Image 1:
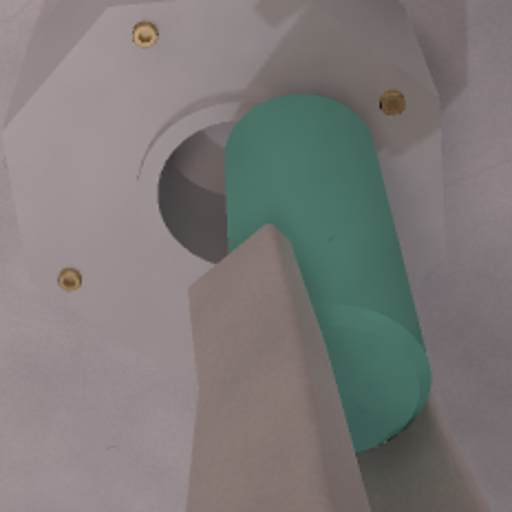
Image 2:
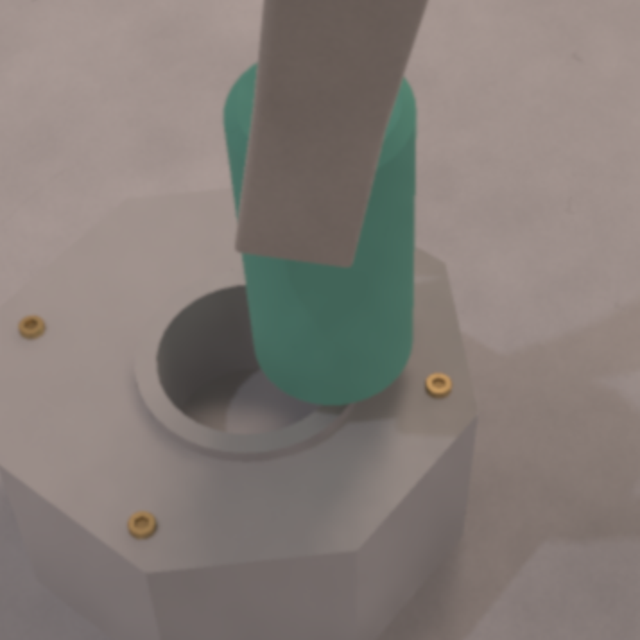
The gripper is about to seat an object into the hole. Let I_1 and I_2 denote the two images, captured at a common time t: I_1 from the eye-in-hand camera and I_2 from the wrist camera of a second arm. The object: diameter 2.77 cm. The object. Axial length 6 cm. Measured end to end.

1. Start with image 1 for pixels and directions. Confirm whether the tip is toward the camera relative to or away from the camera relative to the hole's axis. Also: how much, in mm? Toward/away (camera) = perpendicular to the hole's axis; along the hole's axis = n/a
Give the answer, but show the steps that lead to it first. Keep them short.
Image 1: tip at [298, 152], hole at [243, 196]
Image 2: tip at [333, 344], hole at [249, 356]
Let g be the gap along the axis, d the offset away from image 1's camera, and s the offset to the right in image 1
s ≈ 11.1 mm
In image 1 it looks -7.6 mm out along the axis: 0.54 g + 0.84 d - 0.04 s = -7.6
In image 2 it looks 0.8 mm out along the axis: 0.6 g - 0.57 d - 0.55 s = 0.8
Solving: g = 2.1 mm, d = -9.9 mm
Answer: Toward, 9.9 mm
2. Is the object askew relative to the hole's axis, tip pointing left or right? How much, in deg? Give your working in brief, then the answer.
Tip at [298, 152]
50 mm back along its center line: [326, 341]
If it were straight, that would be at [323, 327]
The difference has a component of 1.3 px right
At about 6.83 px/mm, that's 1.3 / 6.83 = 0.2 mm
Its back end leans asin(0.2 / 50) = 0° that way
Answer: 0 degrees
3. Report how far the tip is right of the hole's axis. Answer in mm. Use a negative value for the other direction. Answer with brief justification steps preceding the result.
Tip at [298, 152], hole at [243, 196]
Gap along the axis ≈ 2.0 mm
Pushed straight in, it lands at [297, 147]
Its miss has a component of 58.9 px right
Scale that way ≈ 5.32 px/mm
Offset = 58.9 / 5.32 = 11.1 mm
Answer: 11.1
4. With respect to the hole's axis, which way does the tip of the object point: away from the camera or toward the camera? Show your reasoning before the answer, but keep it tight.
Tip at [298, 152]
50 mm back along its center line: [326, 341]
If it were straight, that would be at [323, 327]
The difference has a component of 14.6 px away from the camera
At about 5.54 px/mm, that's 14.6 / 5.54 = 2.6 mm
Its back end leans asin(2.6 / 50) = 3° that way, so its tip points toward the camera
Answer: Toward
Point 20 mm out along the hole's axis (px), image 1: [247, 258]
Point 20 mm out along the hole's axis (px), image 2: [243, 283]
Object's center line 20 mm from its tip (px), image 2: [329, 275]
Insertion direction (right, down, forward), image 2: [0.02, 0.60, 0.80]
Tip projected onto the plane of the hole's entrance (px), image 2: [333, 351]
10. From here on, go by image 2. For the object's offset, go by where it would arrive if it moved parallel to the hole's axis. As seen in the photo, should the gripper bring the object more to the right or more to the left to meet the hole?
It should bring it more to the left.
